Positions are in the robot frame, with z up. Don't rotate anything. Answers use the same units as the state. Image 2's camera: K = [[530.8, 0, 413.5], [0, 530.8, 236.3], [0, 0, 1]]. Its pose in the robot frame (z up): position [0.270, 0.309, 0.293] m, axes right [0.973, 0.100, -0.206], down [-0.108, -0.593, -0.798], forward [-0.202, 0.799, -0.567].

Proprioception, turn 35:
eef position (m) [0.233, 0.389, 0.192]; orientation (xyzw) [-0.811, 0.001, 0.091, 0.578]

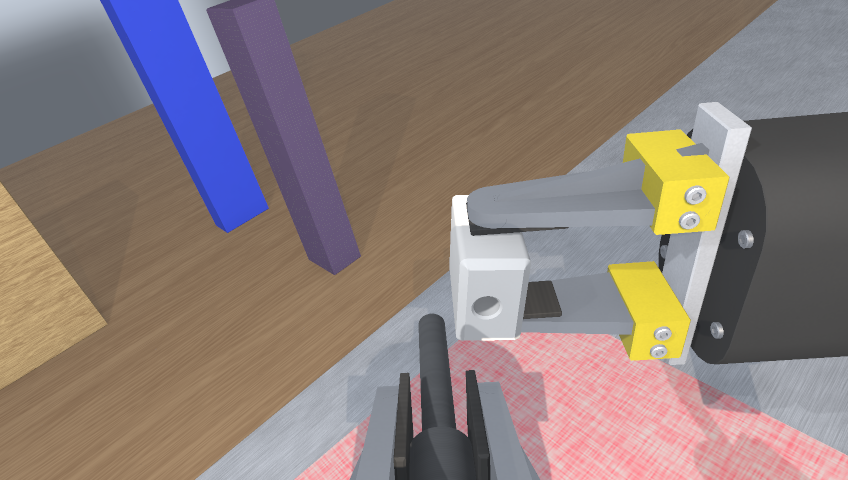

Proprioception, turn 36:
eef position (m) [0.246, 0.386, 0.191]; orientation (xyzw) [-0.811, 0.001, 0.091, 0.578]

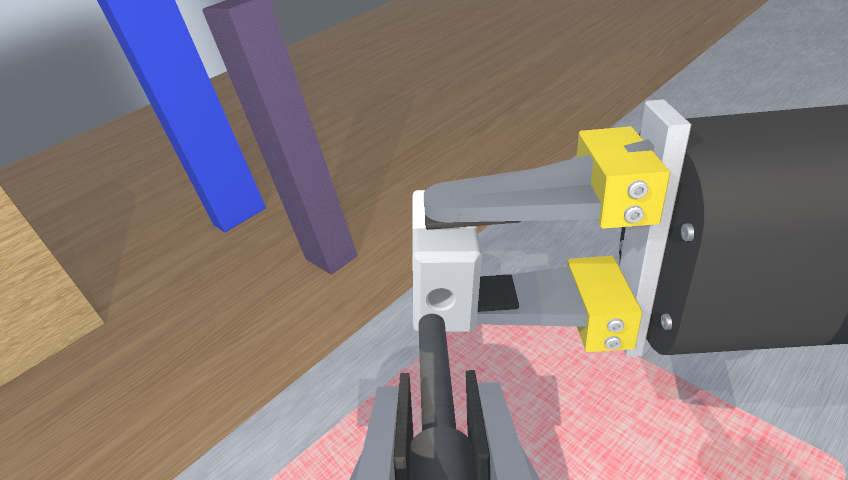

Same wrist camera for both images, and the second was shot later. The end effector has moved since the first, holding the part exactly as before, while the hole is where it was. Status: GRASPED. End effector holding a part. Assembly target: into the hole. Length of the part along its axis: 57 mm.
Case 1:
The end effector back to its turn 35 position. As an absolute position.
[0.233, 0.389, 0.192]

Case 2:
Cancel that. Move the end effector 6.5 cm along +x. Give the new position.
[0.311, 0.386, 0.191]
